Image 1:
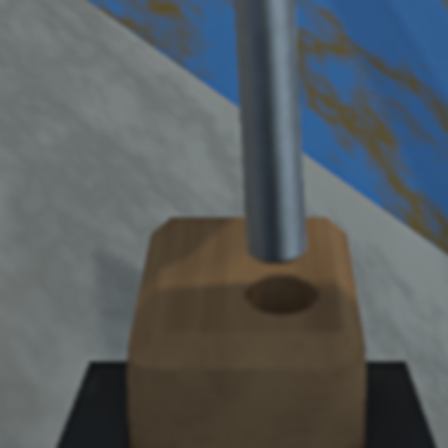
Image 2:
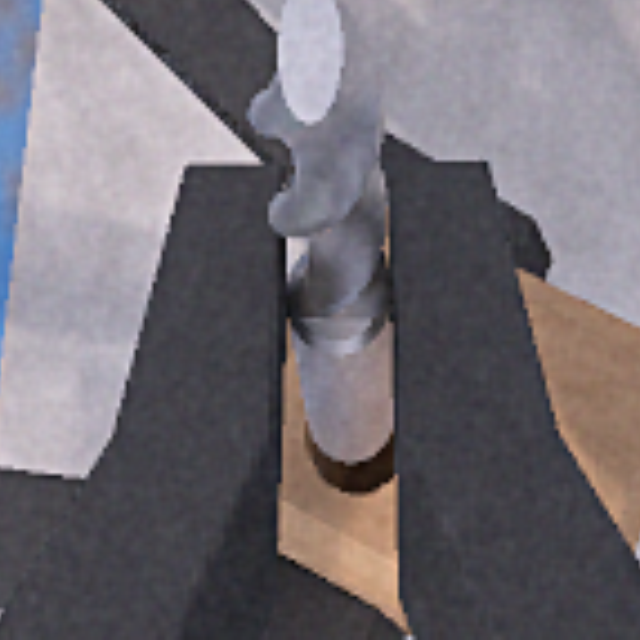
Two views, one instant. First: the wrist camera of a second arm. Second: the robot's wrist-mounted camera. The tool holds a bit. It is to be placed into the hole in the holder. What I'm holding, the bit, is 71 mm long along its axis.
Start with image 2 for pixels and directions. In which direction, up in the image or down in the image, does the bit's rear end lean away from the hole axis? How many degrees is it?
0°
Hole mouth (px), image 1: [281, 292]
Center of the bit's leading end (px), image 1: [276, 254]
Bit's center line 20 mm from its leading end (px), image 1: [267, 60]
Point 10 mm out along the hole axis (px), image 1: [281, 202]
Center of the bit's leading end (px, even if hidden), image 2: [351, 413]
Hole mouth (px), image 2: [358, 433]
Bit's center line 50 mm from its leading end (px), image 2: [326, 197]
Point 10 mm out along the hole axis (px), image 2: [336, 402]
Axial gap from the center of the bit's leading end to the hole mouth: 4.3 mm
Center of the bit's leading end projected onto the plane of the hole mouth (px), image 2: [360, 427]
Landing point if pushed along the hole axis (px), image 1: [276, 293]
